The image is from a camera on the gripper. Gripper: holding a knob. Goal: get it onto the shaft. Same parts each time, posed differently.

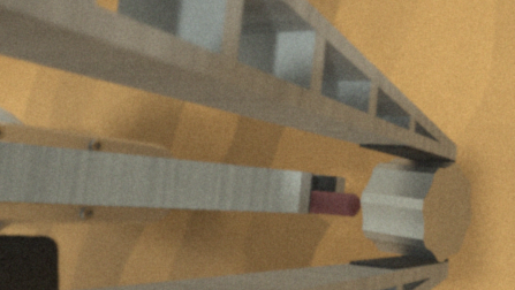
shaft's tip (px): (356, 205)
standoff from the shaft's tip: 9.1 mm

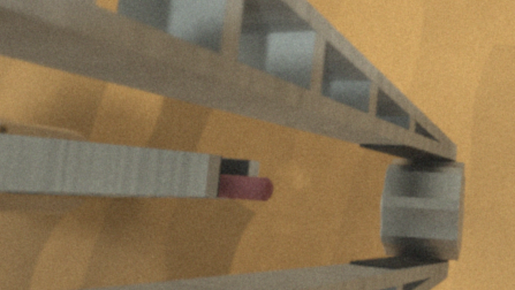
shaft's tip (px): (269, 189)
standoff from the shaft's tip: 29.0 mm

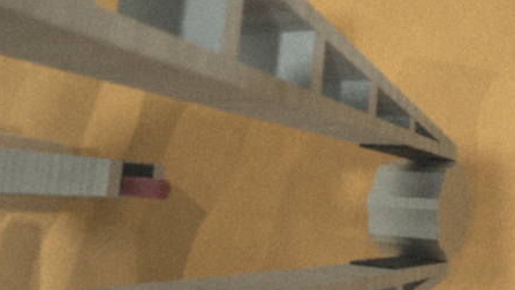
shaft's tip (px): (165, 189)
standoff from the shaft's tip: 67.7 mm

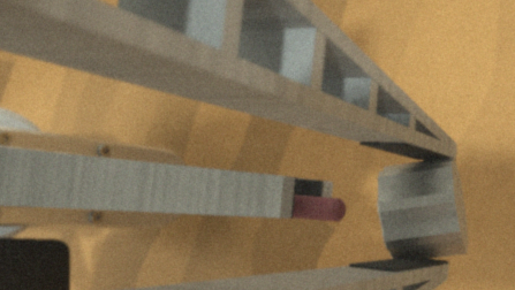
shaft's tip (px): (341, 210)
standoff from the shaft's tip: 12.9 mm

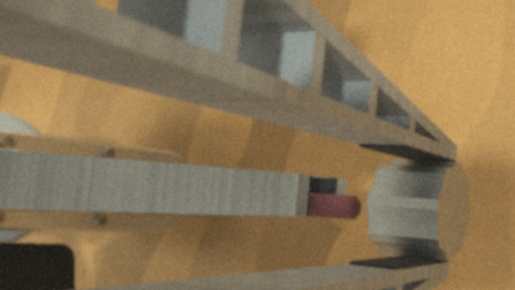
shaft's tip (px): (357, 207)
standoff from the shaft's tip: 7.4 mm

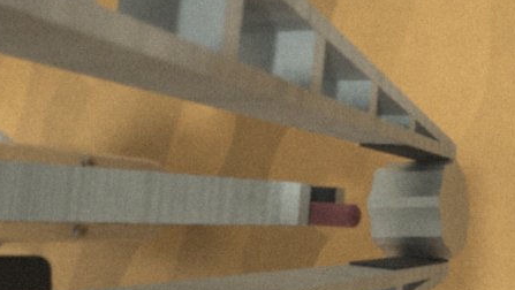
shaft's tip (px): (357, 216)
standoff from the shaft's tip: 8.4 mm

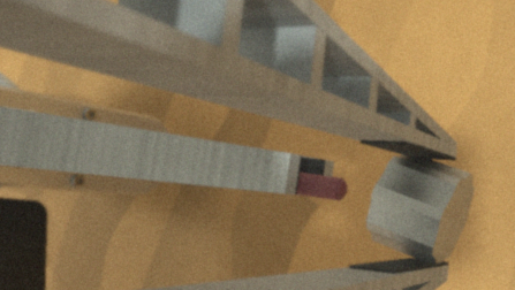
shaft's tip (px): (343, 189)
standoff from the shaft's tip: 14.6 mm
